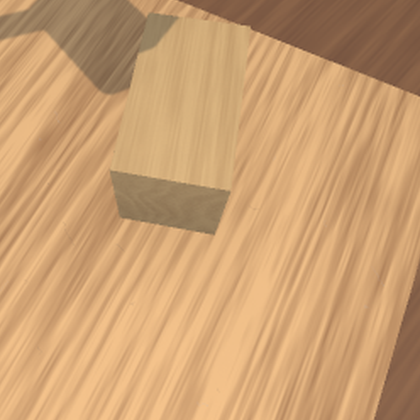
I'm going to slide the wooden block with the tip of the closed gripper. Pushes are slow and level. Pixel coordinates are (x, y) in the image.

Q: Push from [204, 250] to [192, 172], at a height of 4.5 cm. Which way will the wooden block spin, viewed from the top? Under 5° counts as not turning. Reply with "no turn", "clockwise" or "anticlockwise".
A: no turn
